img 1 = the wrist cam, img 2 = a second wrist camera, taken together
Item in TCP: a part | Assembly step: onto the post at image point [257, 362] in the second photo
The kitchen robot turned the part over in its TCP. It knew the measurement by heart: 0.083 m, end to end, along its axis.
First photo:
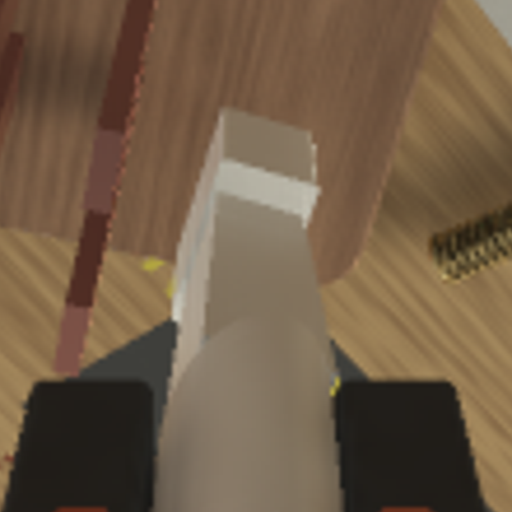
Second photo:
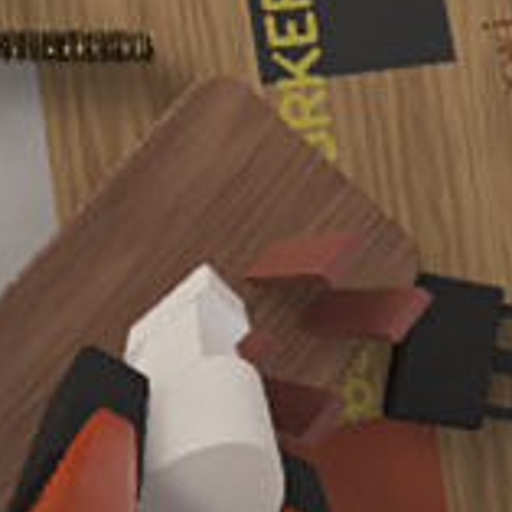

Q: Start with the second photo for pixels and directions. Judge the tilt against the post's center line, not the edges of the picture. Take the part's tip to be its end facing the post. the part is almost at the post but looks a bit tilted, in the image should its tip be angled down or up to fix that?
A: its tip should be angled down.
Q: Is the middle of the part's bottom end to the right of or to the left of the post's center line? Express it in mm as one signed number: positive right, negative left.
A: -12.5
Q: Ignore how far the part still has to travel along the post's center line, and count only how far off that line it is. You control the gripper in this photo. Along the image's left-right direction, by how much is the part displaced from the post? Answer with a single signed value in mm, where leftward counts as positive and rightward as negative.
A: +12.5 mm
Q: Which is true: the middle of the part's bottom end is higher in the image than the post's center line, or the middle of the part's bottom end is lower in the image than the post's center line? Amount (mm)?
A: 7.4 mm higher
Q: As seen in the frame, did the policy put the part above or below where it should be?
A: Above
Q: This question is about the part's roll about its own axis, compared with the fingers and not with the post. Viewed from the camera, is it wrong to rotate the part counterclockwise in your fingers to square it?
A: No
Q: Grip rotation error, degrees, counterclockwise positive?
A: -17°
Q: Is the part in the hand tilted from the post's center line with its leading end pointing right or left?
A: right
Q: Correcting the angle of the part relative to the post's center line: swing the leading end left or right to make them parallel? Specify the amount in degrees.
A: 12 deg left
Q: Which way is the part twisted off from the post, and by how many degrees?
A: Clockwise, 5°
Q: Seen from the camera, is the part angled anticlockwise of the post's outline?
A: No
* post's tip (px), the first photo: (103, 171)
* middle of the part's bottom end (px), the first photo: (243, 195)
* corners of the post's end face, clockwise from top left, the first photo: (96, 127), (125, 134), (109, 214), (81, 208)
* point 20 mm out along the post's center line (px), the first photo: (74, 295)
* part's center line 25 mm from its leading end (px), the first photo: (243, 290)
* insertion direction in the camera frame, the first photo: [0.08, -0.68, 0.73]
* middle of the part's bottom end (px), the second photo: (186, 318)
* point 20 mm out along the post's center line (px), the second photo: (294, 369)
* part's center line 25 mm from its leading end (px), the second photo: (187, 359)
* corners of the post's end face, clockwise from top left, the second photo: (270, 333), (283, 344), (244, 391), (231, 380)
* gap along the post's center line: 2.5 mm
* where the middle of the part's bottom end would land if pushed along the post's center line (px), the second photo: (183, 318)
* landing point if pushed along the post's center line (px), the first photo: (245, 180)
